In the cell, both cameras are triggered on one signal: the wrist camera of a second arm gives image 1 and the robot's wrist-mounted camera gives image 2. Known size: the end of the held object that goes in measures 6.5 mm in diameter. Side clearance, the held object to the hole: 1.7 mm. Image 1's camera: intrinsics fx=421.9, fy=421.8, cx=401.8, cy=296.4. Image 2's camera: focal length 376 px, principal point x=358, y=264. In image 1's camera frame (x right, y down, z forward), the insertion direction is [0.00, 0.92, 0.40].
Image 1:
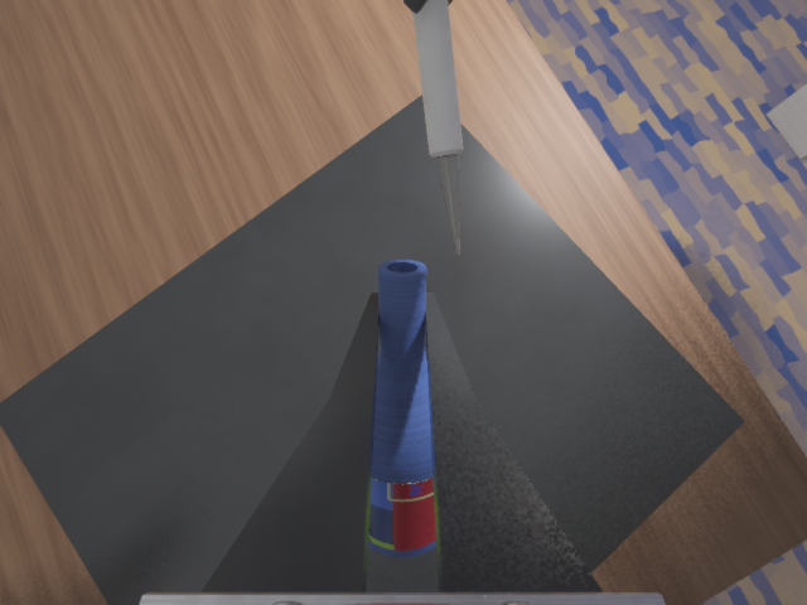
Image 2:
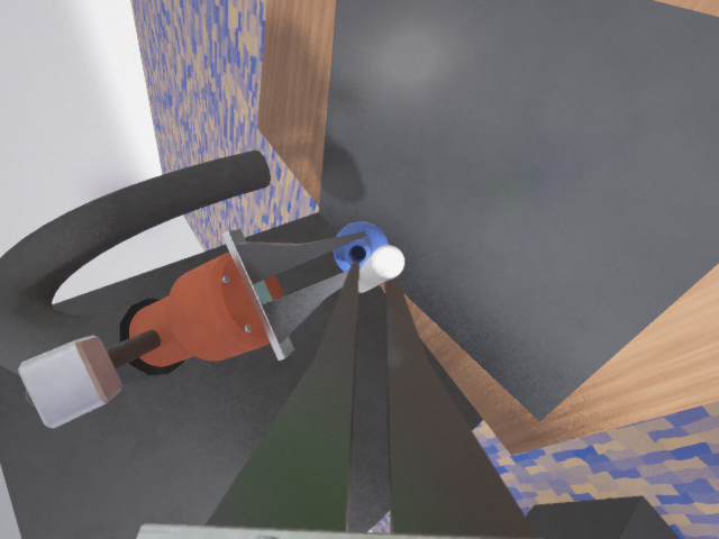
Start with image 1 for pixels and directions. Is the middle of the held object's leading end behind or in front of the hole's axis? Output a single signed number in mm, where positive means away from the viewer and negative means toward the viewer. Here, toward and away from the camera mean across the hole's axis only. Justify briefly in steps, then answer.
Tip at x=458, y=255, hole at x=402, y=267
Gap along the axis ≈ 6.4 mm
Pushed straight in, it lands at x=456, y=275
Its miss has a component of 7.3 px toward the viewer
Scale that way ≈ 1.15 px/mm
Offset = 7.3 / 1.15 = 6.3 mm
Answer: -6.3
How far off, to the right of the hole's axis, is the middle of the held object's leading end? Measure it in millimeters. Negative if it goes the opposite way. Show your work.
Tip at x=458, y=255, hole at x=402, y=267
Gap along the axis ≈ 6.4 mm
Pushed straight in, it lands at x=456, y=275
Its miss has a component of 54.8 px to the right
Scale that way ≈ 3.32 px/mm
Offset = 54.8 / 3.32 = 16.5 mm
Answer: 16.5
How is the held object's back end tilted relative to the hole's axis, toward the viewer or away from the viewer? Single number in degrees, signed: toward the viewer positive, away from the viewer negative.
-11
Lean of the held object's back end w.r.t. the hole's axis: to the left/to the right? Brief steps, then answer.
Tip at x=458, y=255
50 mm back along its center line: x=436, y=67
If it were straight, that would be at x=469, y=56
The difference has a component of 30.4 px to the left
At about 3.99 px/mm, that's 30.4 / 3.99 = 7.6 mm
Its back end leans asin(7.6 / 50) = 9° that way, so its tip points to the right
Answer: Left
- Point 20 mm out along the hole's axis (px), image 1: x=402, y=202
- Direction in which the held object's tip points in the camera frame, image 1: [0.14, 0.97, 0.20]
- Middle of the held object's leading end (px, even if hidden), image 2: x=356, y=287
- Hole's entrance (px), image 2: x=357, y=254
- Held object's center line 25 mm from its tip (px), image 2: x=360, y=283
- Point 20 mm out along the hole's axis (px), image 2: x=355, y=256
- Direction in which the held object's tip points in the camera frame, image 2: [-0.10, 0.13, 0.99]
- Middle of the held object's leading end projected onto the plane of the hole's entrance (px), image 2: x=356, y=285
